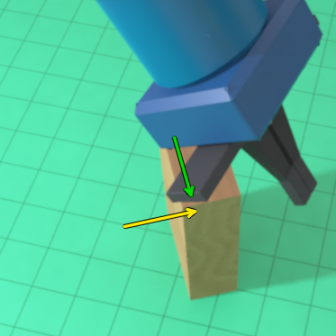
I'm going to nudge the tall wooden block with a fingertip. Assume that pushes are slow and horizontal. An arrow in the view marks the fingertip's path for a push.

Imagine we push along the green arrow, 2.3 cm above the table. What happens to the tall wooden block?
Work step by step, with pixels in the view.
The push goes from (174, 137) to (190, 195).
In the view, it goes mostly down.
The center of mass is at (198, 205). Projected to the push's height, it's at (200, 230).
The push's line passes through the center of mass.
Pushing down, through the center of mass, slides it with almost no turn.
Answer: It slides along with almost no turn.
